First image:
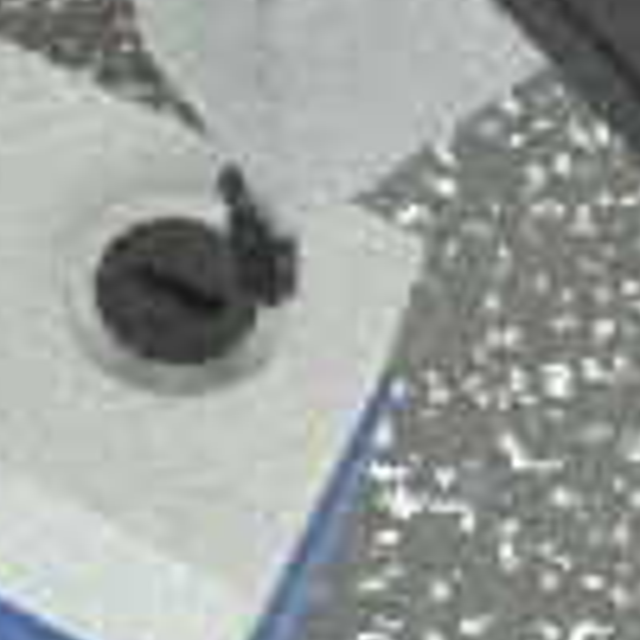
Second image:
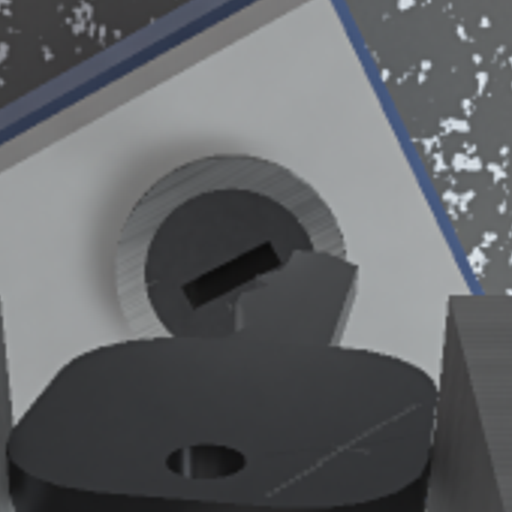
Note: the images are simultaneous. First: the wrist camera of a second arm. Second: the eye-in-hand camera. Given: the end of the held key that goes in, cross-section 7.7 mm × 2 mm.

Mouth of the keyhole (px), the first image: (177, 290)
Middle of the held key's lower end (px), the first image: (257, 288)
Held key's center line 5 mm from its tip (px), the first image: (256, 251)
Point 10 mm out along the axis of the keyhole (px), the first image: (188, 229)
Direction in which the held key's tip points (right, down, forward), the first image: [0.10, 0.66, 0.75]
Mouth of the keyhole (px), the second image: (230, 275)
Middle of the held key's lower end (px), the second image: (309, 264)
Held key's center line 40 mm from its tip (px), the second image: (197, 506)
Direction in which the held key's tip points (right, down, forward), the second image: [0.21, -0.43, 0.88]
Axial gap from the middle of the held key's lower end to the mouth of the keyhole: 7.0 mm
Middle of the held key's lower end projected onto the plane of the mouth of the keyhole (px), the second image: (306, 241)
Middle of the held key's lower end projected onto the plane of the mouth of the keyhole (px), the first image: (247, 329)

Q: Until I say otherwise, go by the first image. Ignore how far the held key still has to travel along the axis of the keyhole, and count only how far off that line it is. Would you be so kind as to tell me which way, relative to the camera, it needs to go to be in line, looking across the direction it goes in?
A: Away from the camera

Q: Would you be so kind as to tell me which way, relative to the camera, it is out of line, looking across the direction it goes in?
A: Toward the camera

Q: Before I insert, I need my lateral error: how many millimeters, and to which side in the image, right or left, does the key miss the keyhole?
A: 6.2 mm, right

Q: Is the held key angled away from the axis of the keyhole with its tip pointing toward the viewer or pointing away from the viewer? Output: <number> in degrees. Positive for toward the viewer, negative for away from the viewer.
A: 4.6

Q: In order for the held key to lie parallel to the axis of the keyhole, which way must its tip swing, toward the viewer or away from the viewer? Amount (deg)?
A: Away, 4.6 degrees

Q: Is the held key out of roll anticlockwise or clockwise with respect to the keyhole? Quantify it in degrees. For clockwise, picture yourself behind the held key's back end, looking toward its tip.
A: Clockwise, 28.1 degrees

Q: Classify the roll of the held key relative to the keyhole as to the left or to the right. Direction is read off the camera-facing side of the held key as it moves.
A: Left

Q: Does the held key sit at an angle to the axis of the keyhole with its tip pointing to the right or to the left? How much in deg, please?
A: Right, 8.6 degrees

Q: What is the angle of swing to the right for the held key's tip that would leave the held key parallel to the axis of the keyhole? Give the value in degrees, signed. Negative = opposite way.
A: -8.6

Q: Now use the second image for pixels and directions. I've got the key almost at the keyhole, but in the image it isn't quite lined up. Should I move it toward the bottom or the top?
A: bottom
